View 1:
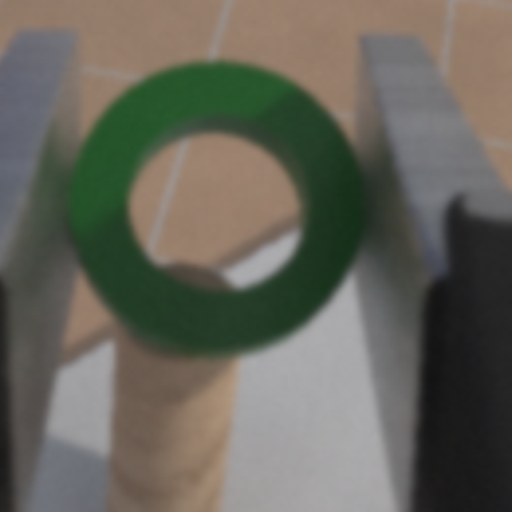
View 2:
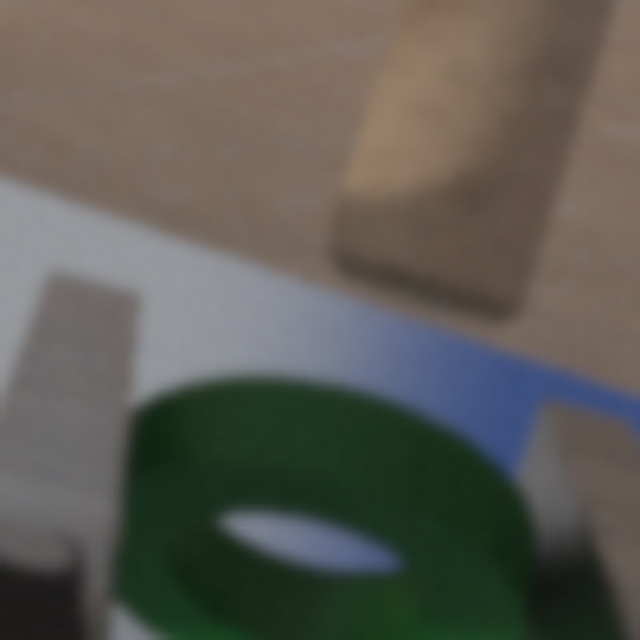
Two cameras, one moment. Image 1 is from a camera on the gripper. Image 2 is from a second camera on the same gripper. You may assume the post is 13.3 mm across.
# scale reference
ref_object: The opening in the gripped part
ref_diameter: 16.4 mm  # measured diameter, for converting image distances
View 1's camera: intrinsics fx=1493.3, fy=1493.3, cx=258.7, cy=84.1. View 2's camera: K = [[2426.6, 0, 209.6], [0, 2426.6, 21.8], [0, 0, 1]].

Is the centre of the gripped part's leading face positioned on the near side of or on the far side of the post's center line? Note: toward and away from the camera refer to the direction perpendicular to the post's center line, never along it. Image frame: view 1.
near side
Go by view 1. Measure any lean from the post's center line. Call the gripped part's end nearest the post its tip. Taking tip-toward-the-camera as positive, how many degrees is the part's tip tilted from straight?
-32 degrees
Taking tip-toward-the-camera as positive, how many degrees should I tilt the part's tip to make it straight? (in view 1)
32 degrees
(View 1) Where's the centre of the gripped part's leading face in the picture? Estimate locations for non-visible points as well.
[214, 216]
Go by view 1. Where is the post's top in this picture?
[182, 302]
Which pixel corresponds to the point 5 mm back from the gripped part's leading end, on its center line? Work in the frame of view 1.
[218, 204]
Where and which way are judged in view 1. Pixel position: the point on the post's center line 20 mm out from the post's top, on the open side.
[195, 157]
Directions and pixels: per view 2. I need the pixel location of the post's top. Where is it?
[417, 299]
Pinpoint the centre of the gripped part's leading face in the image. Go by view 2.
[320, 499]
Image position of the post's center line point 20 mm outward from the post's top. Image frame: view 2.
[322, 606]
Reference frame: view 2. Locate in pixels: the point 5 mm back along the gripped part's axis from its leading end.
[304, 570]
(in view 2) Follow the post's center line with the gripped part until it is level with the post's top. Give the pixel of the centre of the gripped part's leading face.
[386, 287]
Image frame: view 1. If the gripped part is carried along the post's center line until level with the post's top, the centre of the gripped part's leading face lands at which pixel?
[204, 313]
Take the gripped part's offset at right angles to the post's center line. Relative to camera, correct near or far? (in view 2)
Far
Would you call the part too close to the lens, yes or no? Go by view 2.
Yes
